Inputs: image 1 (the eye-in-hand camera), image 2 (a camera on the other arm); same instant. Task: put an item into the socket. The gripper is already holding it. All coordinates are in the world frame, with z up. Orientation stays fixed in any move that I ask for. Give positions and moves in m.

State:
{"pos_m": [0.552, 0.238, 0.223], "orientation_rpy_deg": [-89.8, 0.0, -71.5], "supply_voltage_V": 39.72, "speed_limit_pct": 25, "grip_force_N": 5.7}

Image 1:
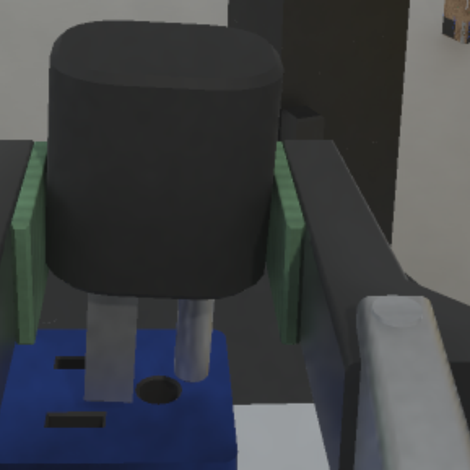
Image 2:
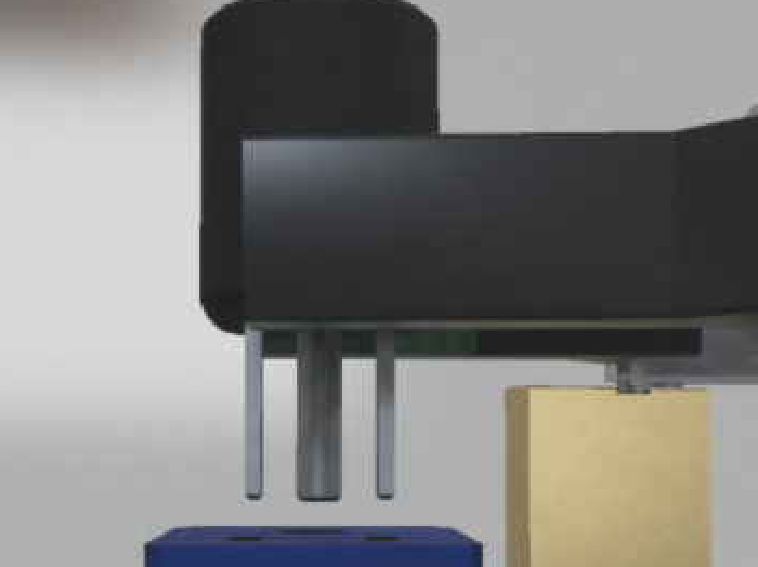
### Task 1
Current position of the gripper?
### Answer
[0.552, 0.238, 0.223]

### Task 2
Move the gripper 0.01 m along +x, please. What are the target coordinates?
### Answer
[0.562, 0.238, 0.223]
